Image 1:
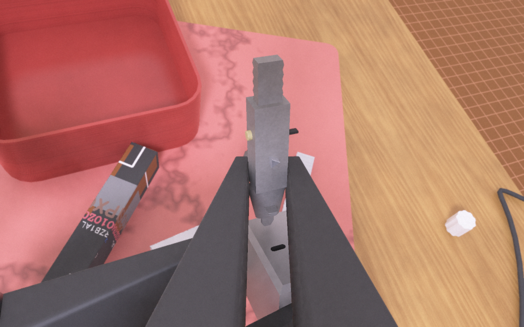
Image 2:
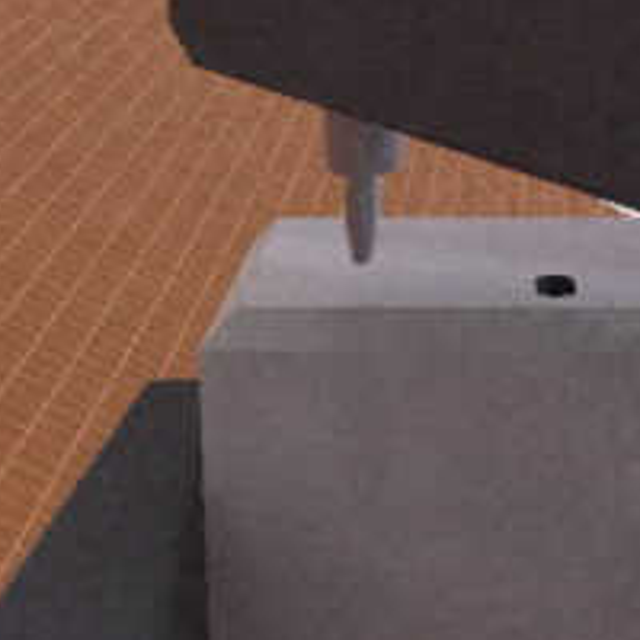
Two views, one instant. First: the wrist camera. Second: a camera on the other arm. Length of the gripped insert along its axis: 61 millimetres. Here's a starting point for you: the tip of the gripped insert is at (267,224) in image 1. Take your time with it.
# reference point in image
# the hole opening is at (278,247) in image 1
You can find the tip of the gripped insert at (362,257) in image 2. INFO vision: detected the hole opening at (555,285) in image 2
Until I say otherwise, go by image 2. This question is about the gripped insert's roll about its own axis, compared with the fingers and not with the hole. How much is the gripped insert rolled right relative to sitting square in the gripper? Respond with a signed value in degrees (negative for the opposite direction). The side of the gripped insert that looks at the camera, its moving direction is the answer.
19
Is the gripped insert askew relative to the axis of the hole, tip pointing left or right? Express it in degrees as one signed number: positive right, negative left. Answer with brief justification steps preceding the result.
Tip at (362,257)
10 mm back along its center line: (365,70)
If it were straight, that would be at (359,69)
The difference has a component of 6.5 px right
At about 19.28 px/mm, that's 6.5 / 19.28 = 0.3 mm
Its back end leans asin(0.3 / 10) = 2° that way, so its tip points left
So: -2
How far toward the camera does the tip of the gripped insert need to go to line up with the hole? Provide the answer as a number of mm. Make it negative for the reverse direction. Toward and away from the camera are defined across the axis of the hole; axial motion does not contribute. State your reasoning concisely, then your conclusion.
Image 2: tip at (362,257), hole at (555,285)
Image 1: tip at (267,224), hole at (278,247)
Let g be the gap along the axis, d the offset away from image 2's camera, and s the offset to the right in image 2
s ≈ -10.2 mm
In image 2 it looks 1.4 mm out along the axis: 0.98 g + 0.22 d + 0.01 s = 1.4
In image 1 it looks -4.2 mm across the axis (right is positive): 0.88 d + 0.47 s = -4.2
Solving: g = 1.4 mm, d = 0.7 mm
So: 0.7
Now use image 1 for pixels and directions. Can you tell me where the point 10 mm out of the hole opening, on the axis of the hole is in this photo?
(279,225)
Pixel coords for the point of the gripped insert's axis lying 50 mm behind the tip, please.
(267,95)
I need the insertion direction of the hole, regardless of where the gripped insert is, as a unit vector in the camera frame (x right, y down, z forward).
[-0.02, 0.83, 0.55]
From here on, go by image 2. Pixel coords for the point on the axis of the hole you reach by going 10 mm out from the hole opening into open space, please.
(556,97)
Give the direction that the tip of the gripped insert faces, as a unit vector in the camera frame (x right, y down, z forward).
[-0.03, 0.95, 0.30]
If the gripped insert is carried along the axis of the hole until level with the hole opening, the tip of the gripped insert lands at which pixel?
(363,284)
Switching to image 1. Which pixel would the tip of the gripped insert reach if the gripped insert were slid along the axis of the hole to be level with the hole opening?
(267,227)
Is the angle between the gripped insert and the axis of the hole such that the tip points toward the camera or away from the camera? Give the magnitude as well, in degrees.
Away, 3°
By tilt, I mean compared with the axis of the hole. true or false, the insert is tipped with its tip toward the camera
false
